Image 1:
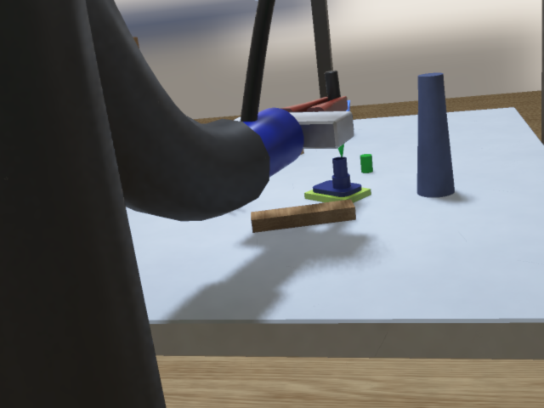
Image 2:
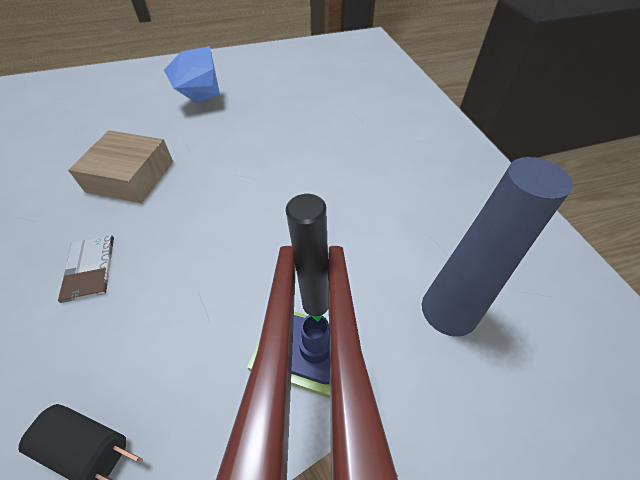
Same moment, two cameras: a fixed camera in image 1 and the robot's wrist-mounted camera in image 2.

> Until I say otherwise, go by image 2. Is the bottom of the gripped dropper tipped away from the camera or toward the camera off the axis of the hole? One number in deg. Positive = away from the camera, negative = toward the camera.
0.4
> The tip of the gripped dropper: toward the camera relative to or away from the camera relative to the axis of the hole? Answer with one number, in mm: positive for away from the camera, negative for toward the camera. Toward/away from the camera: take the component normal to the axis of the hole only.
3.7
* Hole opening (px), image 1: (339, 158)
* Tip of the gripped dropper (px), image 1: (341, 156)
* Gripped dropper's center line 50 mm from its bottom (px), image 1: (335, 110)
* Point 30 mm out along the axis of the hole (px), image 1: (336, 130)
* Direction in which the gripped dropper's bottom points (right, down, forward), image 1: [0.16, 0.95, 0.28]
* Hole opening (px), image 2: (314, 326)
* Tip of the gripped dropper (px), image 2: (317, 319)
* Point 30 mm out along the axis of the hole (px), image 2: (314, 301)
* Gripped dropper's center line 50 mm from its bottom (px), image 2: (312, 270)
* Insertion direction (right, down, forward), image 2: [0.00, 0.61, 0.80]
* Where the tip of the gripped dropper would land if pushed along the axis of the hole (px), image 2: (317, 320)
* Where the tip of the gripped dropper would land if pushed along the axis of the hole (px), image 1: (342, 157)
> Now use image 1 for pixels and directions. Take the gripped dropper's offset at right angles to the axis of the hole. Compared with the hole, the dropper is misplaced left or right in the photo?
Right
